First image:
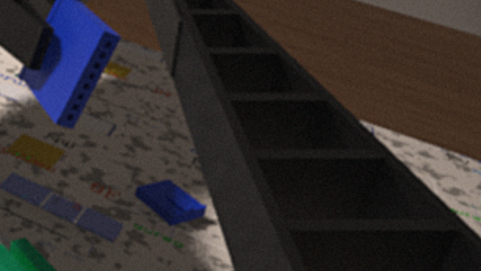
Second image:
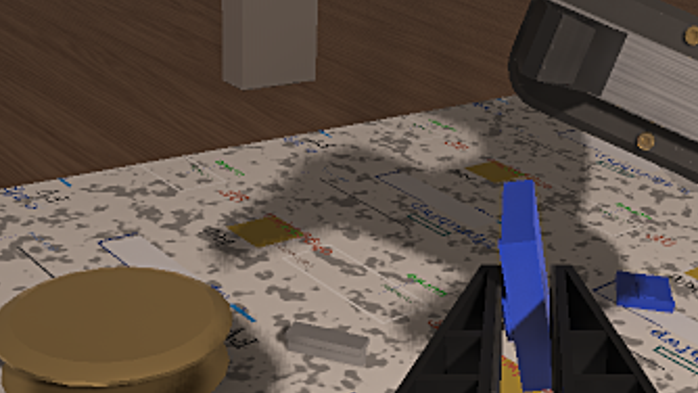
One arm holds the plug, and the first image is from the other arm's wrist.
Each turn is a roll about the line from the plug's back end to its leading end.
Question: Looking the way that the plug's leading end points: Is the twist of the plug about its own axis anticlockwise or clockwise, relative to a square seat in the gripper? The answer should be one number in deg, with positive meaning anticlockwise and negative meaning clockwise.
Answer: 8
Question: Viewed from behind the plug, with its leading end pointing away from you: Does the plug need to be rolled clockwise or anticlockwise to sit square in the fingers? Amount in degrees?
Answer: 8 deg clockwise
